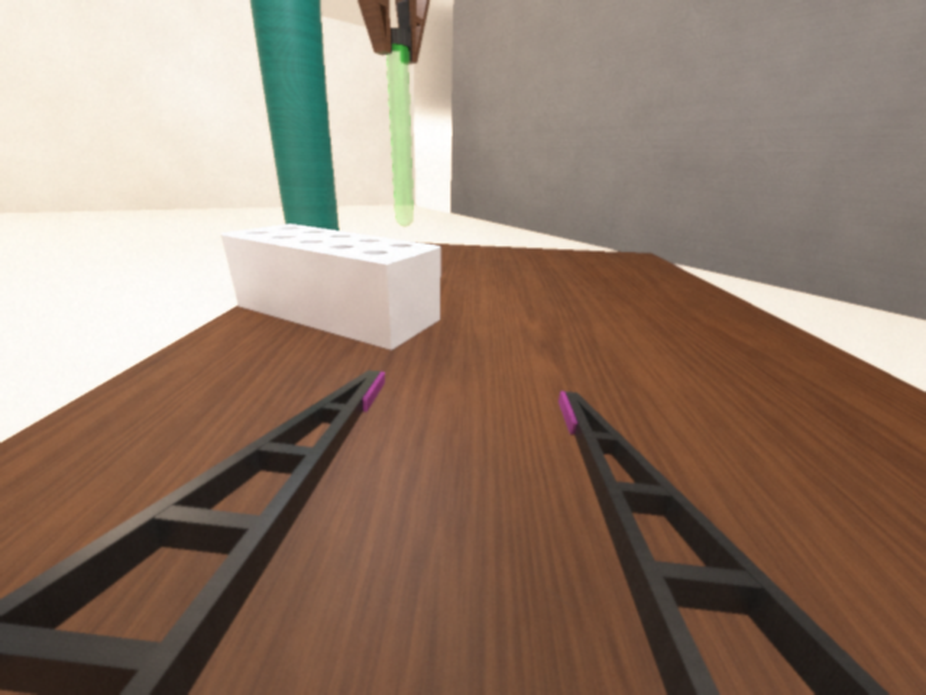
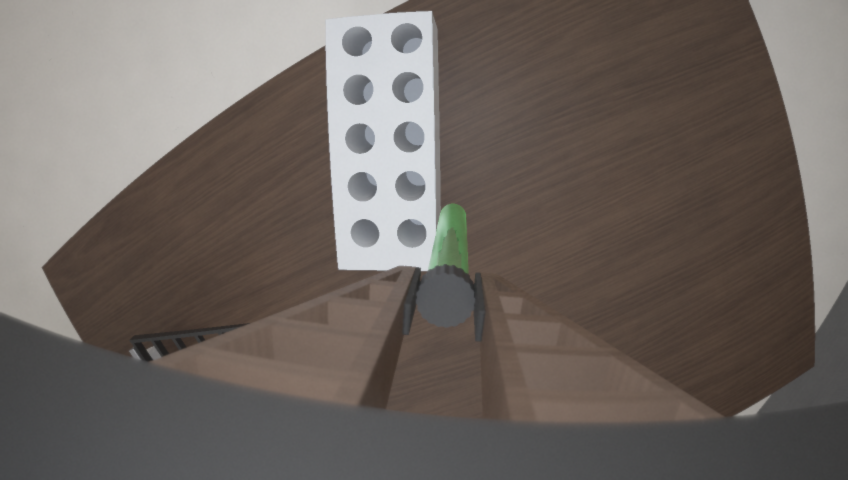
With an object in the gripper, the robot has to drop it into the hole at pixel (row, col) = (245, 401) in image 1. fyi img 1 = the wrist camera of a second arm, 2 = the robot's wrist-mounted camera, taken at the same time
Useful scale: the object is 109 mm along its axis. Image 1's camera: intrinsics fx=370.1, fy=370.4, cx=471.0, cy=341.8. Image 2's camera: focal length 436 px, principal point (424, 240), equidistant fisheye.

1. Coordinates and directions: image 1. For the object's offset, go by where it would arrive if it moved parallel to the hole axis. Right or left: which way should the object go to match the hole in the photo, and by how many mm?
Left, 2.9 mm

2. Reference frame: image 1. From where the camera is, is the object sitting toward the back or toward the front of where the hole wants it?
back

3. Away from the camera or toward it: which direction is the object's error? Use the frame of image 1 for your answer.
Away from the camera.
